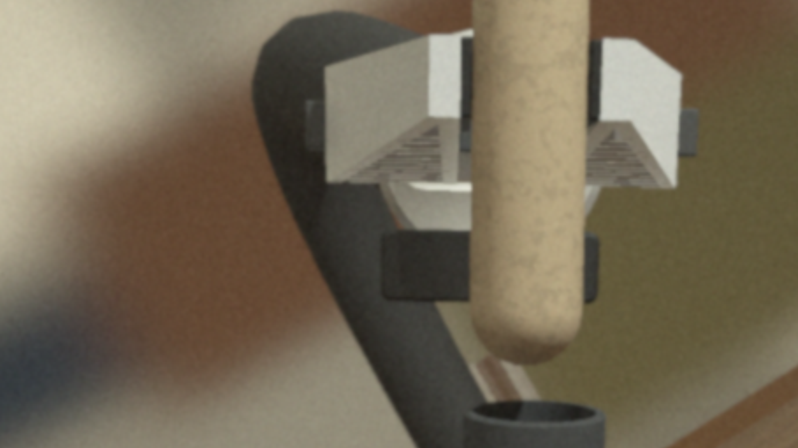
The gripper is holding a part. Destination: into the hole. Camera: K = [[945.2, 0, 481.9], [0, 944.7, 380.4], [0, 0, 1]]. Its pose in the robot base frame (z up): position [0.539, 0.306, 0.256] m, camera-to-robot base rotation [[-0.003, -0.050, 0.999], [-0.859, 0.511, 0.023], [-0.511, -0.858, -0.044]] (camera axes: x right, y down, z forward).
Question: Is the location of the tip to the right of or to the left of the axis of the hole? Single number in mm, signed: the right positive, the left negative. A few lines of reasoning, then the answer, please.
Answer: Tip at (524, 364), hole at (534, 411)
Gap along the axis ≈ 7.8 mm
Pushed straight in, it lands at (523, 412)
Its miss has a component of 10.7 px to the left
Scale that way ≈ 6.13 px/mm
Offset = 10.7 / 6.13 = 1.7 mm
So: -1.7
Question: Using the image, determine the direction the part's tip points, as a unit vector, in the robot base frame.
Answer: [0.06, 0.52, -0.85]
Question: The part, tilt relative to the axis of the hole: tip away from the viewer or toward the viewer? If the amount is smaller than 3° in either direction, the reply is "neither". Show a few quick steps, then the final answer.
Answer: Tip at (524, 364)
50 mm back along its center line: (530, 45)
If it were straight, that would be at (531, 42)
The difference has a component of 2.6 px away from the viewer
At about 1.34 px/mm, that's 2.6 / 1.34 = 1.9 mm
Its tail end leans asin(1.9 / 50) = 2° that way, so its tip points toward the viewer
So: neither
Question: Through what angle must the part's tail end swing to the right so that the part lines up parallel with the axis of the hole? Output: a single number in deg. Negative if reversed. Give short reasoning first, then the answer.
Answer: Tip at (524, 364)
50 mm back along its center line: (530, 45)
If it were straight, that would be at (531, 42)
The difference has a component of 1.6 px to the left
At about 6.46 px/mm, that's 1.6 / 6.46 = 0.2 mm
Its tail end leans asin(0.2 / 50) = 0° that way
So: 0
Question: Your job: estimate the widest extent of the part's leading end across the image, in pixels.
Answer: 22
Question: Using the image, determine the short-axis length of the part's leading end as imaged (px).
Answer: 2
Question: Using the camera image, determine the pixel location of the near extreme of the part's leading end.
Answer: (524, 365)
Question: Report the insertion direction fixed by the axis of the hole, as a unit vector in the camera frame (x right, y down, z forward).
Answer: [-0.01, 0.99, 0.14]
